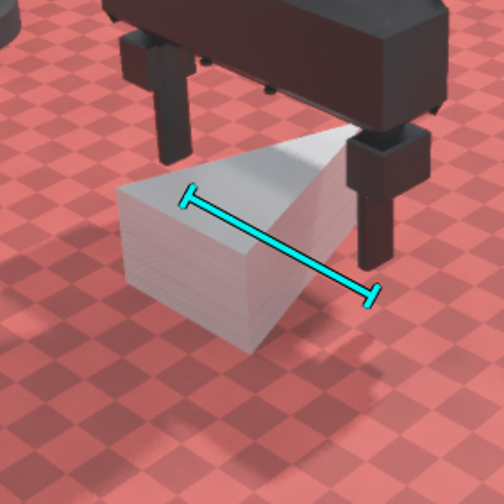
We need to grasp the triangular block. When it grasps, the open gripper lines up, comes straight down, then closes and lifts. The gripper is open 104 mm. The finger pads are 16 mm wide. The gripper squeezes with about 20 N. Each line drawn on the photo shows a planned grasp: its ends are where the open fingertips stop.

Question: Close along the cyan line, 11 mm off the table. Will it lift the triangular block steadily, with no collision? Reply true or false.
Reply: true
